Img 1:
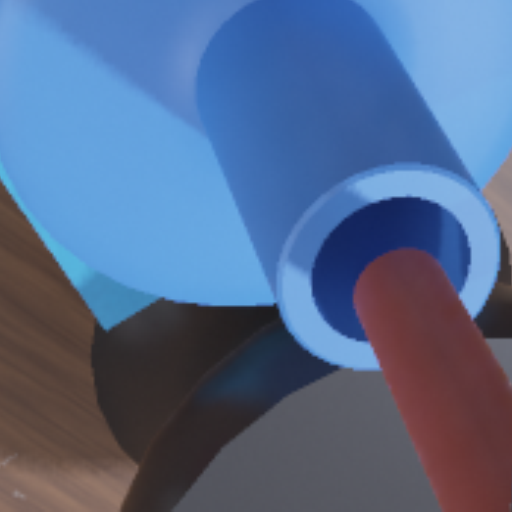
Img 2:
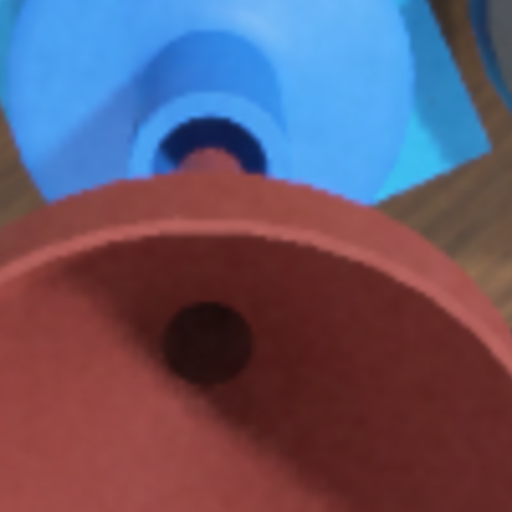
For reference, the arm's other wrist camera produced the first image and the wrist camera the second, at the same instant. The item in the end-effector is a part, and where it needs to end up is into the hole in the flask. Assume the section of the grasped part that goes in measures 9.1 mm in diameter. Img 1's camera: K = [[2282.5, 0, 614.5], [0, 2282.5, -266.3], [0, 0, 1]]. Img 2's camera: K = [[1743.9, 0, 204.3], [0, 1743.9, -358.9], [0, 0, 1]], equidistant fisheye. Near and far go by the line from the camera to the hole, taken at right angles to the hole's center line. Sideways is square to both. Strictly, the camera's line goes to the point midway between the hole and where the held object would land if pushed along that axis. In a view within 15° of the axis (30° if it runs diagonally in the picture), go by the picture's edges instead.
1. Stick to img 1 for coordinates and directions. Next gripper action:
It's lined up and straight, so slide it straight in.
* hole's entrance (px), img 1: (391, 270)
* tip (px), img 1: (399, 290)
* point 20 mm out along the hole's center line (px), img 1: (465, 415)
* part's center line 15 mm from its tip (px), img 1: (455, 399)
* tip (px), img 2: (209, 181)
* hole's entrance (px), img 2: (209, 172)
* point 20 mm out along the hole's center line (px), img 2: (209, 228)
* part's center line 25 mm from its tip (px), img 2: (208, 256)
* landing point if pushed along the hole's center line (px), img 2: (209, 173)
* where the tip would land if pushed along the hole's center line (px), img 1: (389, 270)
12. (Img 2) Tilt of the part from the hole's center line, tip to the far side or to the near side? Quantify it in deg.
0°
